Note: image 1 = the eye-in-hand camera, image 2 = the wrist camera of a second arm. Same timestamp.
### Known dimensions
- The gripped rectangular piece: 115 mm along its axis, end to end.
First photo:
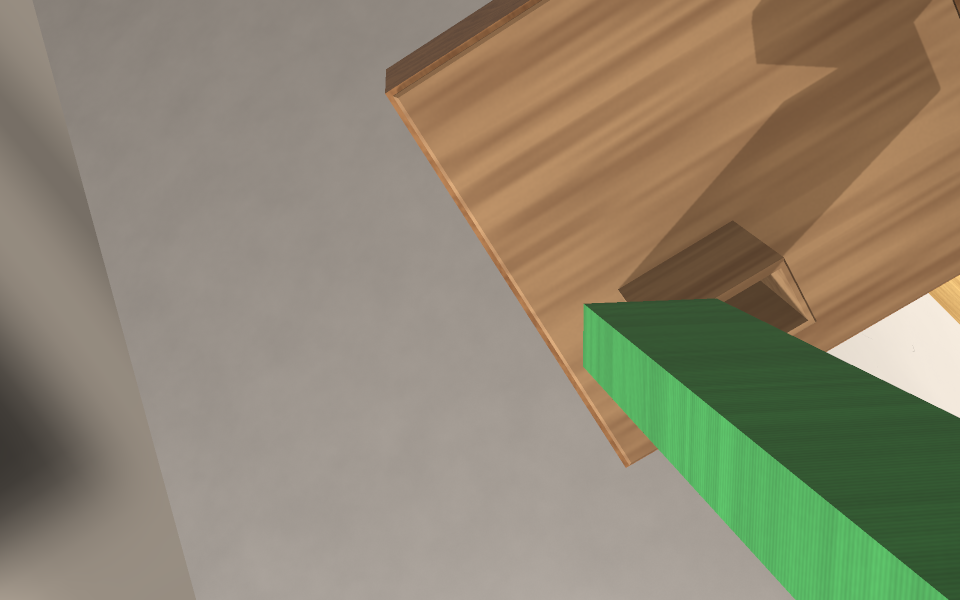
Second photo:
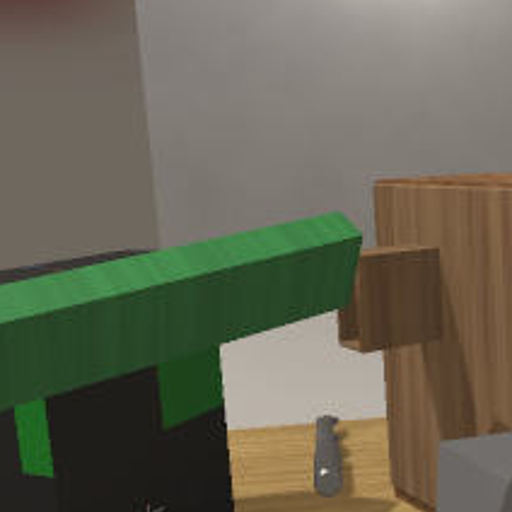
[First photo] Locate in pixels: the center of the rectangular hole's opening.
(735, 329)
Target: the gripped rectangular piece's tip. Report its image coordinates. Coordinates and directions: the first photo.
(648, 331)
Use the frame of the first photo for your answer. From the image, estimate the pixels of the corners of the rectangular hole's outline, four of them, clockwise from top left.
(661, 338), (781, 268), (808, 320), (691, 388)
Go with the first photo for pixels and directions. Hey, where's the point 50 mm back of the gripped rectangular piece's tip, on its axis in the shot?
(770, 419)
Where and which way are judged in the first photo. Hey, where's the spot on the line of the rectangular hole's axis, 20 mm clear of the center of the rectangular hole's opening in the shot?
(778, 374)
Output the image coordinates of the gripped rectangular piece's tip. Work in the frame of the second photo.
(346, 258)
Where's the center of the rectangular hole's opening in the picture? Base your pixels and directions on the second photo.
(346, 302)
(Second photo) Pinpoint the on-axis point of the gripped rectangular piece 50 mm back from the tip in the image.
(166, 305)
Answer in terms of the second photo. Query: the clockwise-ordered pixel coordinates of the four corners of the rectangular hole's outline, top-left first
(334, 257), (353, 261), (359, 348), (340, 341)
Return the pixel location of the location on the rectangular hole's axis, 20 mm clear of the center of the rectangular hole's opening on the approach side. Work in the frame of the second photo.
(279, 312)
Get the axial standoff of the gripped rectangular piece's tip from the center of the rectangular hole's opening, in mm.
5 mm
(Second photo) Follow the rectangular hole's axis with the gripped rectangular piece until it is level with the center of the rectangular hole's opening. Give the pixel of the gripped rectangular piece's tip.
(361, 257)
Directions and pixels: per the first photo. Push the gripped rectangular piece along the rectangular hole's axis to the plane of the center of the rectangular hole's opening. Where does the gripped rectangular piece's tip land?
(641, 322)
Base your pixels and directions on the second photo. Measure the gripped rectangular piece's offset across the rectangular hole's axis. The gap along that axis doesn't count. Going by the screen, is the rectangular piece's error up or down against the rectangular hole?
The error is up on the screen.
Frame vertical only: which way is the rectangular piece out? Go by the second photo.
Toward the top
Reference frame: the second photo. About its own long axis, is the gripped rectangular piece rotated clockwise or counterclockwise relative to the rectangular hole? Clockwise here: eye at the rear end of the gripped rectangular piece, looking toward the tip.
clockwise
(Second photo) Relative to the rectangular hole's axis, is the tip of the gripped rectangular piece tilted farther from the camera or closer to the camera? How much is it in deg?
farther, 5.3°
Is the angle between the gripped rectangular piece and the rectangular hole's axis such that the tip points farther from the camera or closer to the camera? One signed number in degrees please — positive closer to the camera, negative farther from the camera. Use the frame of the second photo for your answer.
-5.3
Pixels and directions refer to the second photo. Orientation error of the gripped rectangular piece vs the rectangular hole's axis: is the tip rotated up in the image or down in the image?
up
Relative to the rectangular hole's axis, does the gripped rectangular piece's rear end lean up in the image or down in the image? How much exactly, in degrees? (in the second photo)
down, 7.1°
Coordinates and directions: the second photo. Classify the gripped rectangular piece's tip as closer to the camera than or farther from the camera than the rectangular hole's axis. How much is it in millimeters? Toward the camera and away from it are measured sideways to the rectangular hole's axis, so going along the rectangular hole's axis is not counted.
closer, 13 mm
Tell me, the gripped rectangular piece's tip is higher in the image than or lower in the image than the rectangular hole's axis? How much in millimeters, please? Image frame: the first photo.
higher, 2 mm
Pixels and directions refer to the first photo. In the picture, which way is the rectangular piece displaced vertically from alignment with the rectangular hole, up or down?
Up
